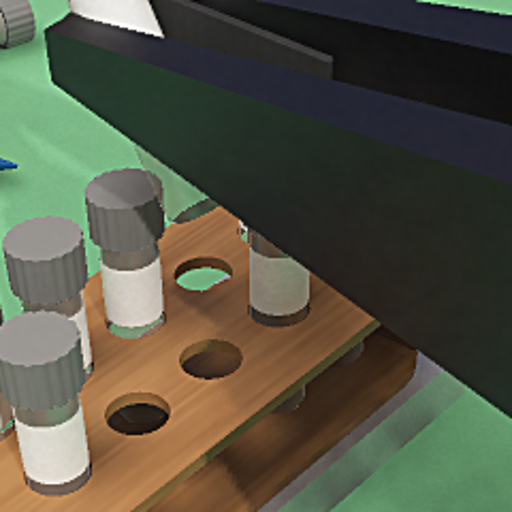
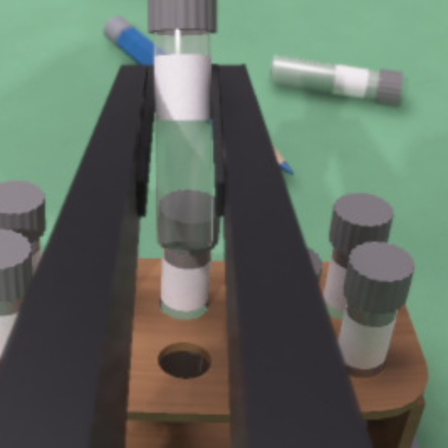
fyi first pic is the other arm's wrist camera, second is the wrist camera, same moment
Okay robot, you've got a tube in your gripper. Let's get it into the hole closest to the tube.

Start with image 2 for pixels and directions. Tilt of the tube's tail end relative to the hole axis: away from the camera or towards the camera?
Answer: away

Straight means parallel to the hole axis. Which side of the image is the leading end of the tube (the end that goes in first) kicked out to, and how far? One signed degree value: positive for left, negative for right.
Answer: -4°
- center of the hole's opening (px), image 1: (210, 359)
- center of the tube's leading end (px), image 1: (200, 208)
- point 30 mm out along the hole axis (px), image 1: (205, 209)
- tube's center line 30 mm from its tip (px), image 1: (117, 23)
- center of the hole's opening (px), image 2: (184, 360)
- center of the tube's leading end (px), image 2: (184, 245)
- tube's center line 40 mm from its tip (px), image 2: (182, 34)
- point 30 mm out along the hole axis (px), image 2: (192, 248)
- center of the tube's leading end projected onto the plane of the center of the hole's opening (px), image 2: (177, 360)
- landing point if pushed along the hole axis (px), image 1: (206, 363)

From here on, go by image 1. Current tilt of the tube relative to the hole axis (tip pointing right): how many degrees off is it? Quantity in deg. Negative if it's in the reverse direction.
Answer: 22
